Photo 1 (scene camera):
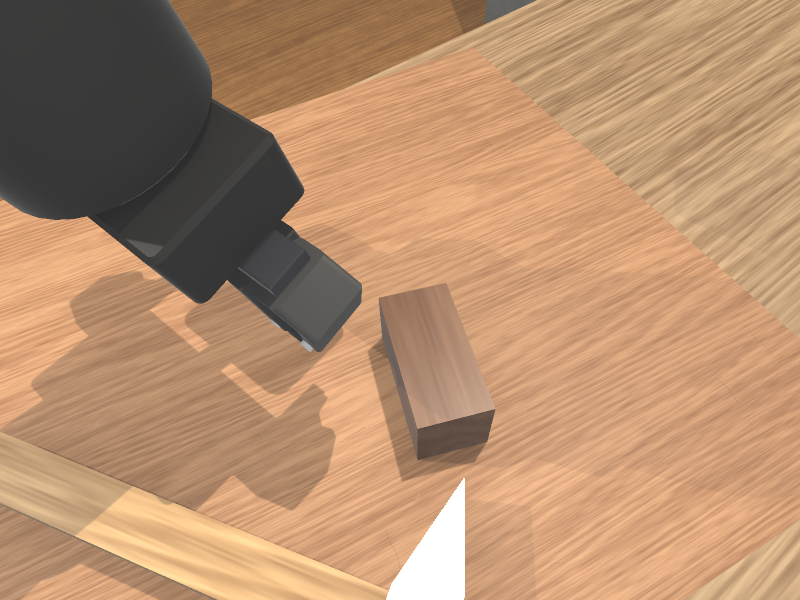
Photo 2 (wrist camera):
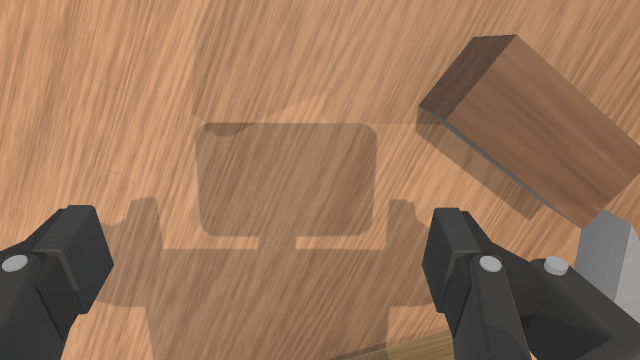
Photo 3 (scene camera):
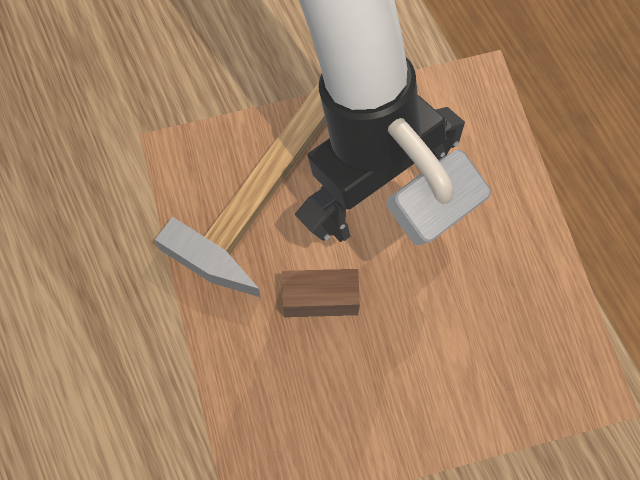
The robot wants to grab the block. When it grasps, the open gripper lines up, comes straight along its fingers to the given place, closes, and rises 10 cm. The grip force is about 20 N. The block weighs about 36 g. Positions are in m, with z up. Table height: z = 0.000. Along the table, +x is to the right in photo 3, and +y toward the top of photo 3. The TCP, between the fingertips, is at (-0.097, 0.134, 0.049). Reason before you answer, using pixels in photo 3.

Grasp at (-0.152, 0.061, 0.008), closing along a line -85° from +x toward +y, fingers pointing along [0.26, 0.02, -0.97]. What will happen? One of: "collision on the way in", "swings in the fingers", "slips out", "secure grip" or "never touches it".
Open fingertips: (314, 246) and (323, 349)
Their height above the table: 0.008 m
Way in: clear.
The fingers overlap it by 0.027 m from their tips.
Width at the pads: 0.030 m
Once gripped, the pads press on it head-on.
Weight: about 36 g
Center of mass: (320, 293)
The pads can hold that.
Answer: secure grip
